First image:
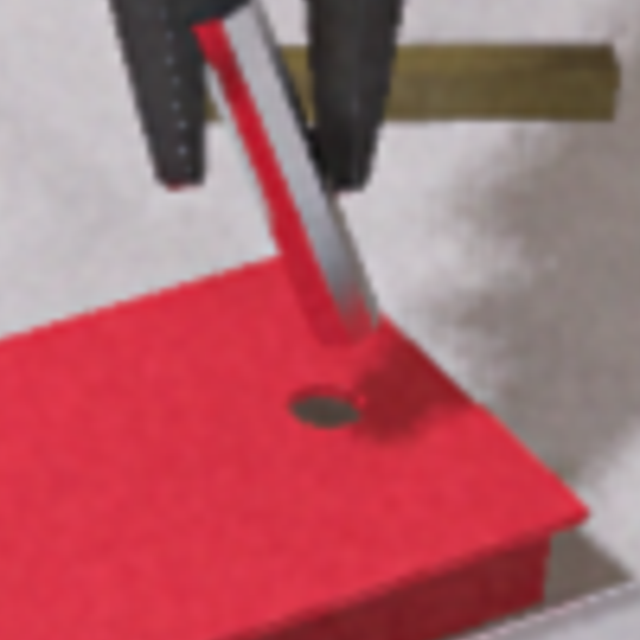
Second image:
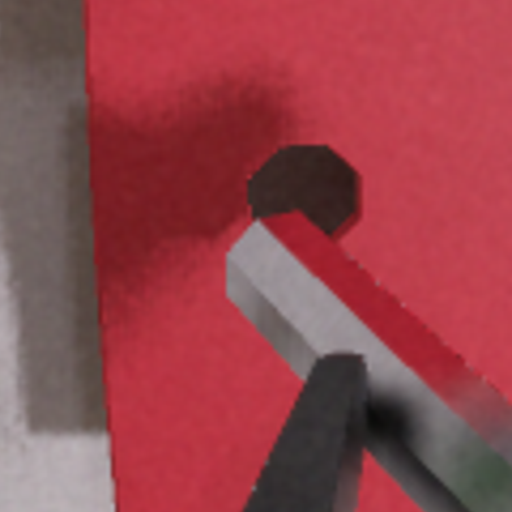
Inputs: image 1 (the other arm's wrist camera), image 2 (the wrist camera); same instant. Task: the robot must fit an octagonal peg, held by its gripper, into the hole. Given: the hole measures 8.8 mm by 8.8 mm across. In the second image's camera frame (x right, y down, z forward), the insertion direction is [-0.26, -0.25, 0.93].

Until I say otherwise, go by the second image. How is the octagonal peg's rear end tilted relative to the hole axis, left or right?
right

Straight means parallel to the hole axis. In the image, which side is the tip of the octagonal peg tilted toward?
Left

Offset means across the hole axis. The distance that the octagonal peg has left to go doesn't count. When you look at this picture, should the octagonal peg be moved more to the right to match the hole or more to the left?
right

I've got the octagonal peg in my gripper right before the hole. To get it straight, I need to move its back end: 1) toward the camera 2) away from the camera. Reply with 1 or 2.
1

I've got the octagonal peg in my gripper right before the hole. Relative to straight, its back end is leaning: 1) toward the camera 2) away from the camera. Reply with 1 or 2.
2
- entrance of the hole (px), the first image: x=325, y=405
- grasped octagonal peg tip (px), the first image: x=347, y=324
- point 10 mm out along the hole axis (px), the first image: x=329, y=336
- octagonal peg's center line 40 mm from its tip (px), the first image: x=241, y=58
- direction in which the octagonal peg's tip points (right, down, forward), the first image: [0.38, 0.69, 0.62]
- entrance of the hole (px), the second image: x=304, y=199
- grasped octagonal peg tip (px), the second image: x=277, y=264
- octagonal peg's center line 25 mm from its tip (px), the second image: x=459, y=447
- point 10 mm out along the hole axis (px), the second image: x=318, y=249
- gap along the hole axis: 10.1 mm
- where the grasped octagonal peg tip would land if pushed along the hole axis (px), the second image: x=267, y=214
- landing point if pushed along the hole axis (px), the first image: x=342, y=393
